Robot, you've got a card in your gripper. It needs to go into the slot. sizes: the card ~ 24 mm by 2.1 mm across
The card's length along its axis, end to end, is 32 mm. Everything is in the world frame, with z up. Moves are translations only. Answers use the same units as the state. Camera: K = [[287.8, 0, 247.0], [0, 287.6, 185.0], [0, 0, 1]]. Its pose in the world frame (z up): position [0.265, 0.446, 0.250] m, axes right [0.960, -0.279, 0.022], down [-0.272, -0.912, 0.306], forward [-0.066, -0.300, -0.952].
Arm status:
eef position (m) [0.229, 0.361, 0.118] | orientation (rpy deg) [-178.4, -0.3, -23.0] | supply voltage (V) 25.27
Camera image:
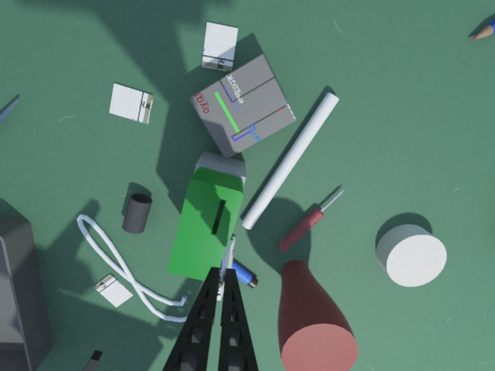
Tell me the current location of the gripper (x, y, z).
[0.229, 0.361, 0.118]
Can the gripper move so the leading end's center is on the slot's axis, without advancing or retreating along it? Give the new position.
[0.225, 0.380, 0.118]
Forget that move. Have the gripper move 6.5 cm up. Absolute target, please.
[0.229, 0.361, 0.183]
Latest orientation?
[-178.4, -0.3, -23.0]
